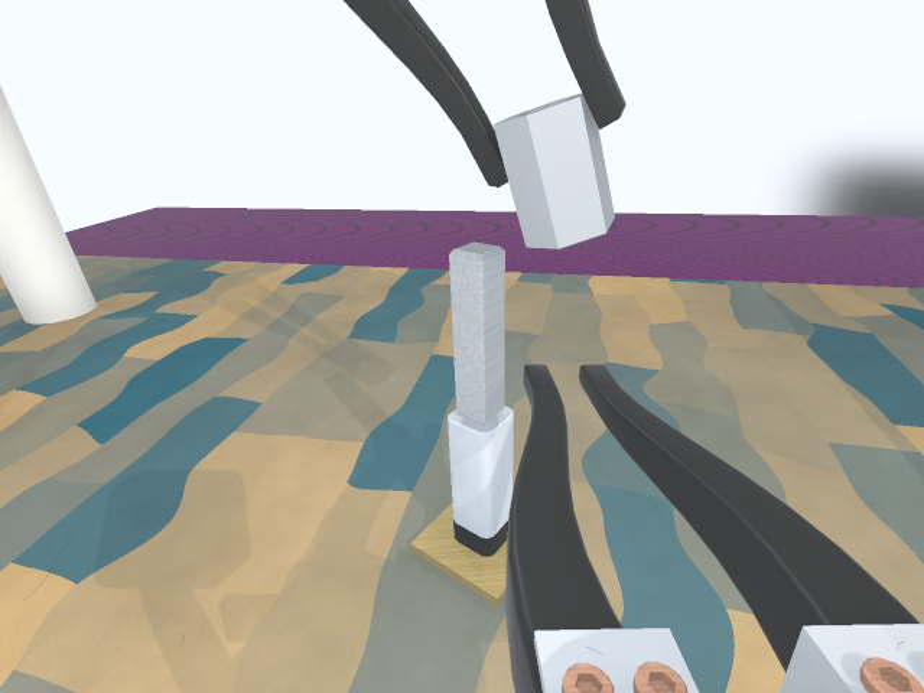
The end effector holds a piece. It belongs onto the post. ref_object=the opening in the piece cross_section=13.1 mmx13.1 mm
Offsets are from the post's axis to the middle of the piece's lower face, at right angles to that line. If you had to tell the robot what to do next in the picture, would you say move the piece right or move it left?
I'd say move it left.

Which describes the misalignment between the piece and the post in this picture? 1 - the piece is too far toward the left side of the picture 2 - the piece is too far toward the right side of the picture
2

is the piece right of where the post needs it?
yes

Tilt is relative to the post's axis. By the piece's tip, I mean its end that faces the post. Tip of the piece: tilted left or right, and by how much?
Right by 16°

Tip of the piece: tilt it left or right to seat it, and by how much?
Left by 16°

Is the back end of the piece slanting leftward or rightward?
It slants leftward.
